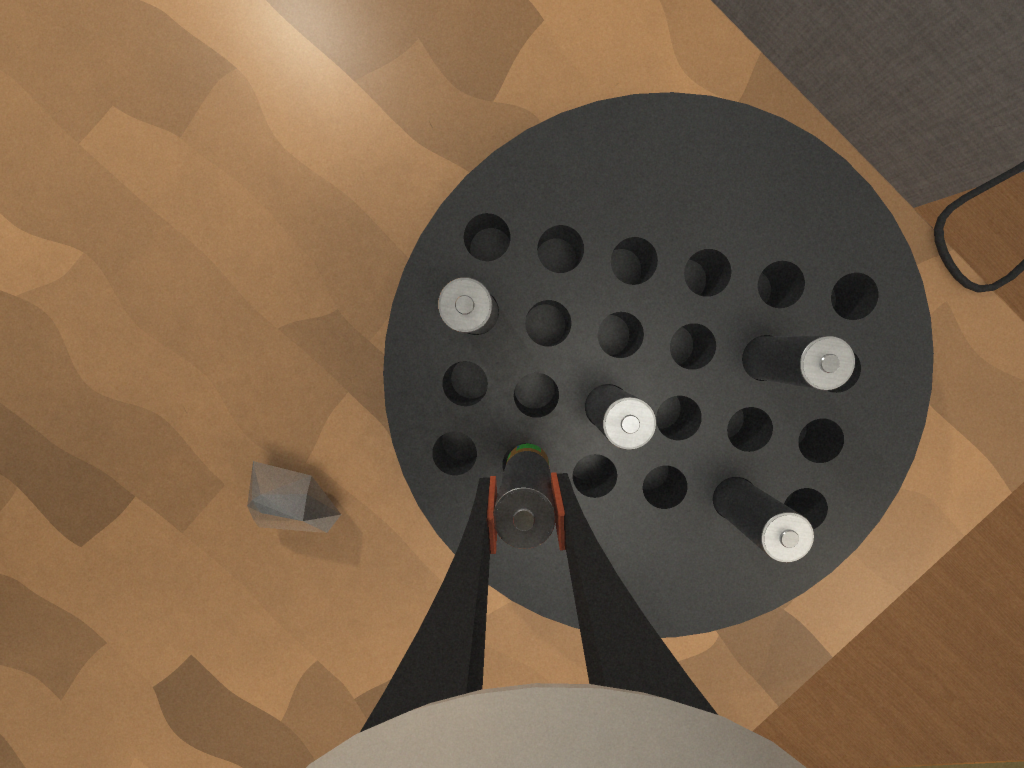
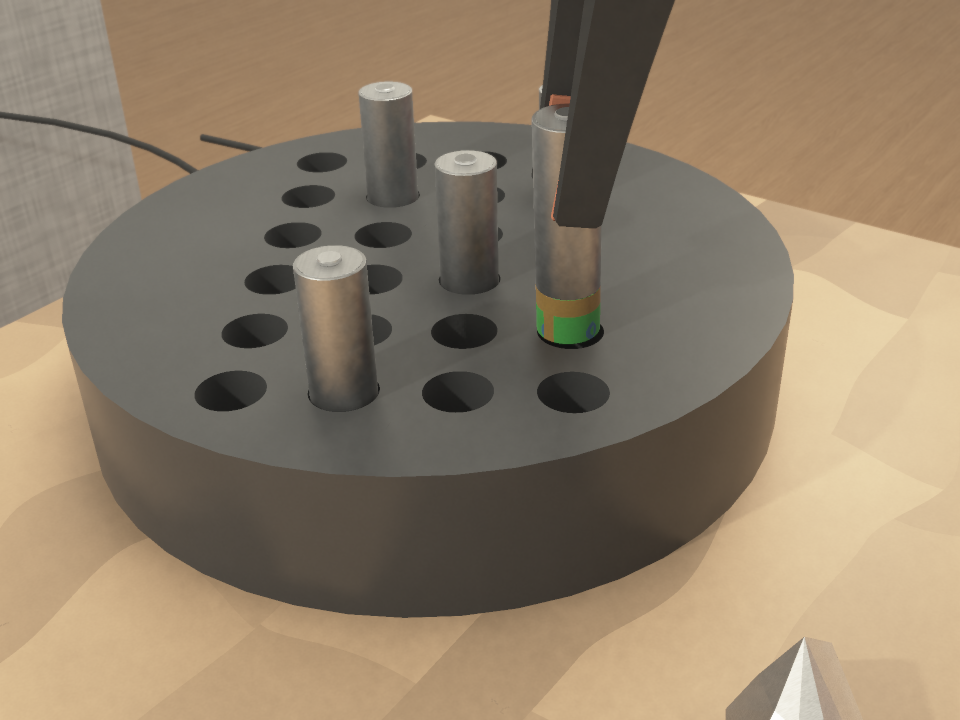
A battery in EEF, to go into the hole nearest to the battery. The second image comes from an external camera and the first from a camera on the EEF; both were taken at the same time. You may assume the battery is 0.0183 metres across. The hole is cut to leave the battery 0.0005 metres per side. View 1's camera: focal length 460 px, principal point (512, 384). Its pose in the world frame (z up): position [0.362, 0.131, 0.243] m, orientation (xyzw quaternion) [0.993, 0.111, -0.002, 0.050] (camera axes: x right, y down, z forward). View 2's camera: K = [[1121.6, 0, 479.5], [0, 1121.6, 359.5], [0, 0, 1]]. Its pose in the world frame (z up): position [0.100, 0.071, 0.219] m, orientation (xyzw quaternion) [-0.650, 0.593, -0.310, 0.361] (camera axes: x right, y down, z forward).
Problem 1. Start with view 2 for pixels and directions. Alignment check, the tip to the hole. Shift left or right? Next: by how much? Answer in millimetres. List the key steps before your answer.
Tip at (568, 327), hole at (570, 331)
Gap along the axis ≈ 0.5 mm
Pushed straight in, it lands at (568, 328)
Its miss has a component of 2.2 px left
Scale that way ≈ 3.47 px/mm
Offset = 2.2 / 3.47 = 0.6 mm
Final answer: 0.6 mm right
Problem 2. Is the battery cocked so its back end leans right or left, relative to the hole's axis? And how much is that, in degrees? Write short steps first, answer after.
Tip at (568, 327)
50 mm back along its center line: (567, 169)
If it were straight, that would be at (571, 166)
The difference has a component of 4.2 px left
At about 3.79 px/mm, that's 4.2 / 3.79 = 1.1 mm
Its back end leans asin(1.1 / 50) = 1° that way, so its tip points right
Final answer: 1 deg left
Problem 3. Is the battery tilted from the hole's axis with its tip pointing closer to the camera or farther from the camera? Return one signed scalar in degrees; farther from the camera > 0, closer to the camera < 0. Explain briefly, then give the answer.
If it were straight, the battery would be seen about 58° from end-on
It's seen about 56° from end-on
Its back end leans 58 - 56 = 2° closer to the camera, so its tip points farther from the camera
Final answer: 2
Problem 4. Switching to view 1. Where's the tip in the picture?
(527, 464)
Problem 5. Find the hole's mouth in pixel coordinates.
(524, 464)
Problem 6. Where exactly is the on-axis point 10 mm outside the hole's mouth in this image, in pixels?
(525, 471)
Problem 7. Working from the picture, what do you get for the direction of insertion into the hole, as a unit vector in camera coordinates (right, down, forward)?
[0.01, -0.10, 0.99]
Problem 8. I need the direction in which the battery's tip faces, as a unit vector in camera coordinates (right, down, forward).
[0.05, -0.07, 1.00]
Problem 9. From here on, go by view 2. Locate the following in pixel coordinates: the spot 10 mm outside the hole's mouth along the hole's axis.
(571, 301)
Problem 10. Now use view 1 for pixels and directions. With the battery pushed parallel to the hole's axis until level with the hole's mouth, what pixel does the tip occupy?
(527, 464)
